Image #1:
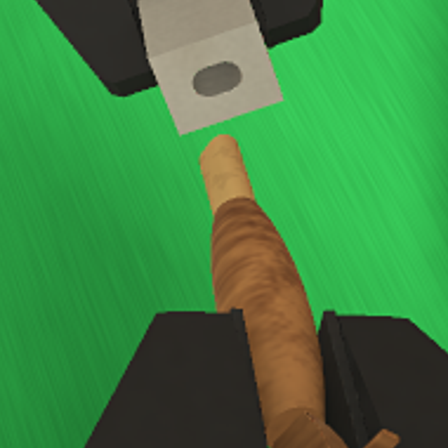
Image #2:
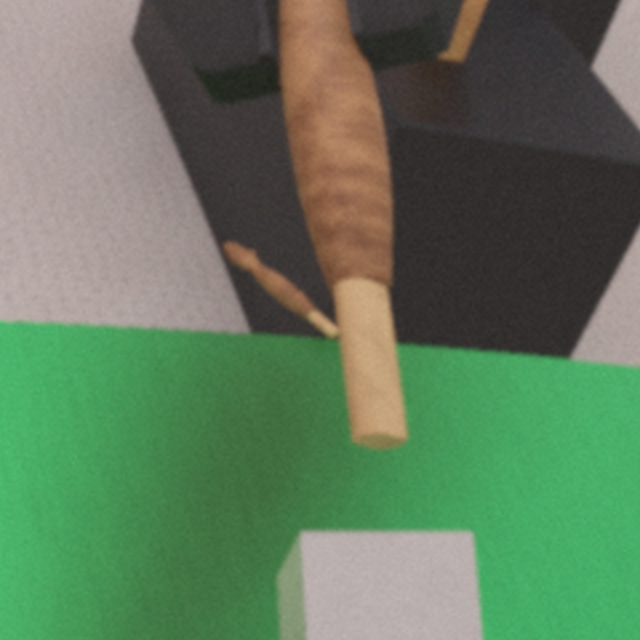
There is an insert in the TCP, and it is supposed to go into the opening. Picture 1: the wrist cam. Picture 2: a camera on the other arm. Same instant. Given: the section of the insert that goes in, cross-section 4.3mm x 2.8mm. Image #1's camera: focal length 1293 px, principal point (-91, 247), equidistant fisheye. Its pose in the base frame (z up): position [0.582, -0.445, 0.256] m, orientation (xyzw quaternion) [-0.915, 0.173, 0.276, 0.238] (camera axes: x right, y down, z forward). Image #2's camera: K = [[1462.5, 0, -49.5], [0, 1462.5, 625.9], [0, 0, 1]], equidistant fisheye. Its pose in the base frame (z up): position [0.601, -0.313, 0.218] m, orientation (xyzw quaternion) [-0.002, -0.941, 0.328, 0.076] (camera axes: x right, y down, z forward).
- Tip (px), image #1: (218, 152)
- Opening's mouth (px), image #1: (217, 79)
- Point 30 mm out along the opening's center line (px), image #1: (264, 276)
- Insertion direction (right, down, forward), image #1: [0.06, -0.62, 0.78]
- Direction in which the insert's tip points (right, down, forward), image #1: [0.06, -0.56, 0.83]
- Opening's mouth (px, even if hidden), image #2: (371, 554)
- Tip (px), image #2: (380, 441)
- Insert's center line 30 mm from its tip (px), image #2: (324, 67)
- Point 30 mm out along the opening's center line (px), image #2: (331, 161)
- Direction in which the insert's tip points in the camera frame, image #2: [0.04, 0.98, -0.19]
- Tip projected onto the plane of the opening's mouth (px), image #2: (391, 564)
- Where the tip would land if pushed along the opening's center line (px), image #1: (206, 102)
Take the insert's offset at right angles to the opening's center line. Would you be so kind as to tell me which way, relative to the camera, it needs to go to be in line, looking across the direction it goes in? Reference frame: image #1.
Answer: Toward the camera
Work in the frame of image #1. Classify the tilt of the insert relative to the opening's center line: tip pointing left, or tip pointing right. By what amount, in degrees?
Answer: Left, 2°
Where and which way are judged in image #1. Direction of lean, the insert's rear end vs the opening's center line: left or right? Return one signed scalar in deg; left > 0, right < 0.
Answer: -2
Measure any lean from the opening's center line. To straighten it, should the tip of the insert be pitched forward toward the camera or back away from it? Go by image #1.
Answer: The tip should be pitched forward toward the camera.
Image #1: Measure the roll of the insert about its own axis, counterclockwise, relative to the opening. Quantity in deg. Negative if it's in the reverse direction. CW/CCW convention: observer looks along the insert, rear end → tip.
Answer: +37
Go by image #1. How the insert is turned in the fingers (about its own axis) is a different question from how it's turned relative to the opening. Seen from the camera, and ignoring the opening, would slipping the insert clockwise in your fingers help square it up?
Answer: No
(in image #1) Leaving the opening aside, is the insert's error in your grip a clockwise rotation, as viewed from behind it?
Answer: Yes
